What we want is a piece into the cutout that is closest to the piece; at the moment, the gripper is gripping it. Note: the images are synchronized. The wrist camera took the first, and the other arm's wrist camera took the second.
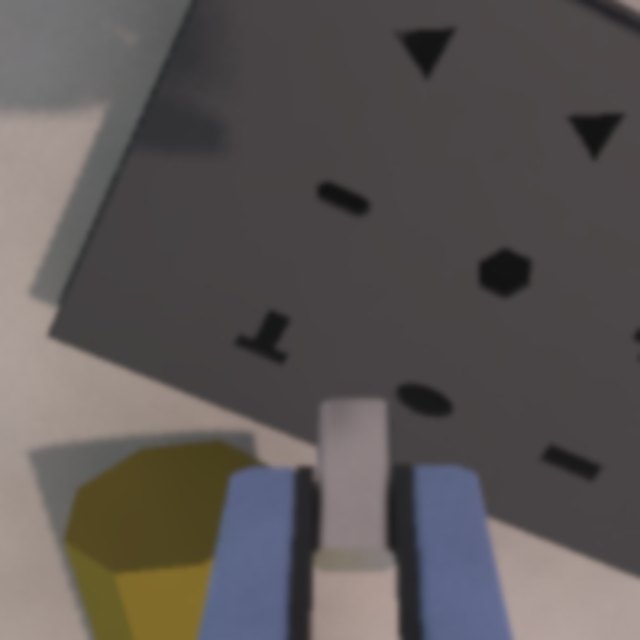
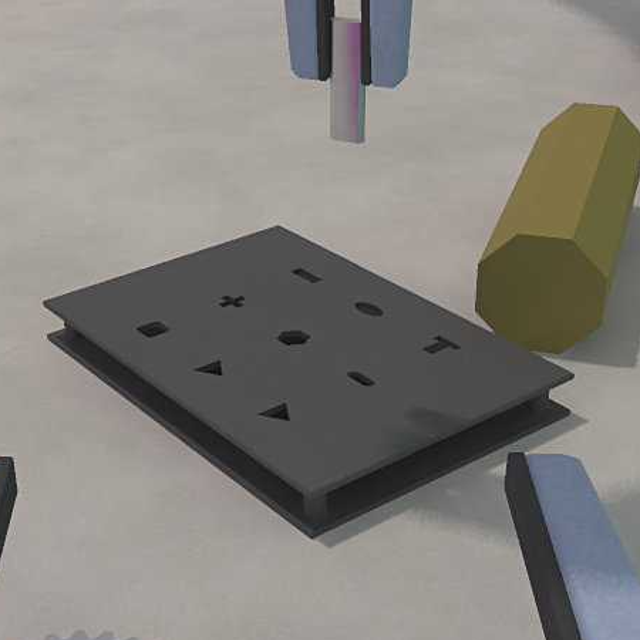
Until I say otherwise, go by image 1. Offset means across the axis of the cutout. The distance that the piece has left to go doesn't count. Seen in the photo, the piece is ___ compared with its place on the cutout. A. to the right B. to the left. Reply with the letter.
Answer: A
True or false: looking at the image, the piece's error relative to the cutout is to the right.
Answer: True
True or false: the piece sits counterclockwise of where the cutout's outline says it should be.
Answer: True.
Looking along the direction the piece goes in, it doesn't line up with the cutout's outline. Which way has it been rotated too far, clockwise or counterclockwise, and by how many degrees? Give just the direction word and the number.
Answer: counterclockwise 27
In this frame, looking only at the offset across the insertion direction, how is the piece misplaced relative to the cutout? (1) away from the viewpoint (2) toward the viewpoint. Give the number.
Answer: 2
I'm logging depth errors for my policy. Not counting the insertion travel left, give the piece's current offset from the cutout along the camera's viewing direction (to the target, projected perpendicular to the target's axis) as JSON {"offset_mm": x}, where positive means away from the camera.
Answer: {"offset_mm": -4.4}
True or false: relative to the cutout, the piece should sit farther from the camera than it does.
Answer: True
